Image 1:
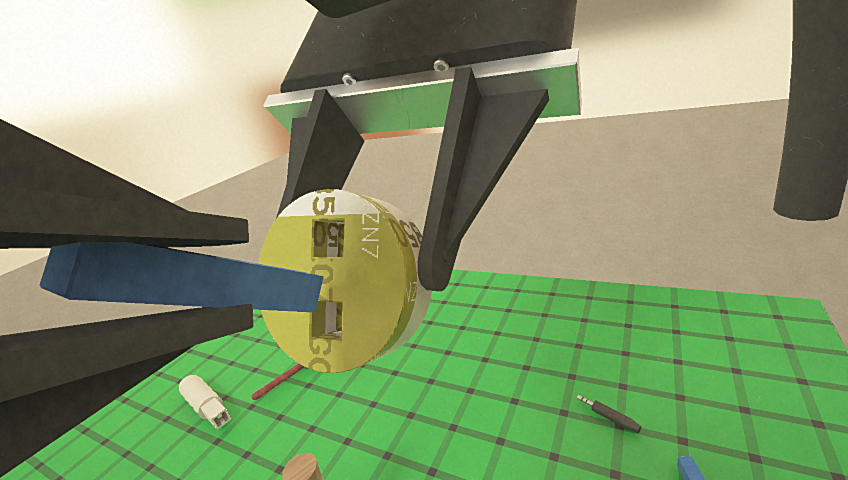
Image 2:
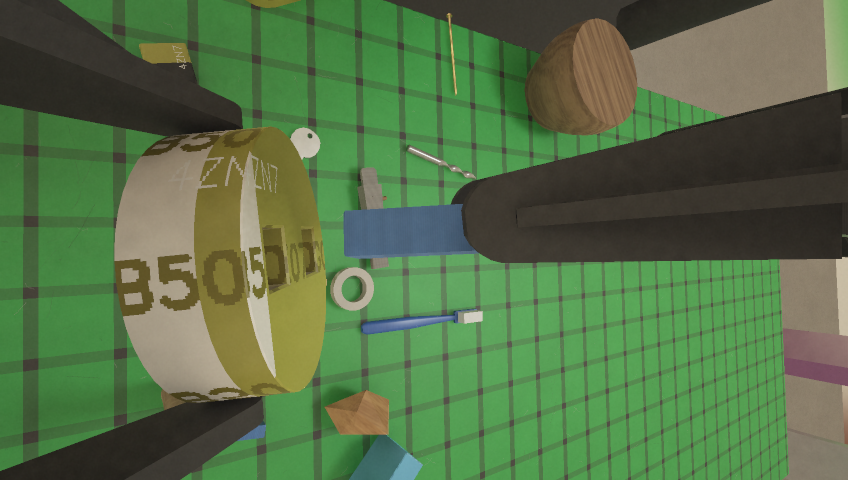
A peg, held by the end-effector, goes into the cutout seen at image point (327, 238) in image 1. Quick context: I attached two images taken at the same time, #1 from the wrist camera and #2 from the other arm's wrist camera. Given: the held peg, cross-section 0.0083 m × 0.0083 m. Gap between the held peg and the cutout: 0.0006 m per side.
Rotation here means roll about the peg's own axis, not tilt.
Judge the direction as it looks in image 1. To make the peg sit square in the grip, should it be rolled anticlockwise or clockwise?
anticlockwise
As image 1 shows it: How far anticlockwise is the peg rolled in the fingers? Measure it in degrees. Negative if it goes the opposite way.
-12
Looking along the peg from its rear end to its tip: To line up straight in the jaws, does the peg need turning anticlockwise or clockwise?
anticlockwise
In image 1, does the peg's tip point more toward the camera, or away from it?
away
